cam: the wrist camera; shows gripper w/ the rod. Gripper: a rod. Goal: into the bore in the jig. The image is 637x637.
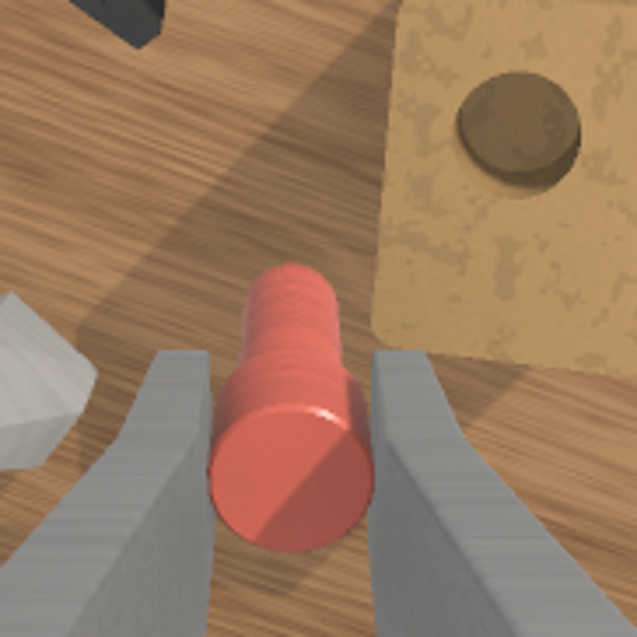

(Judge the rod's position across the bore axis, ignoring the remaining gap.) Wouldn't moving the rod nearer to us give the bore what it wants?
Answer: Yes
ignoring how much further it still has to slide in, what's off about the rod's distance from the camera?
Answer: it's too far
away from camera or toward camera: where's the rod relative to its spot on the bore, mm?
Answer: away from camera, 30.9 mm
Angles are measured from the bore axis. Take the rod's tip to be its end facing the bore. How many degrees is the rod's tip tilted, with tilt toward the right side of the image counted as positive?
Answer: -10°
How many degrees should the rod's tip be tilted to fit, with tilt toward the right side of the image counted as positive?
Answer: 10°
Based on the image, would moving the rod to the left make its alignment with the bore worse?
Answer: Yes
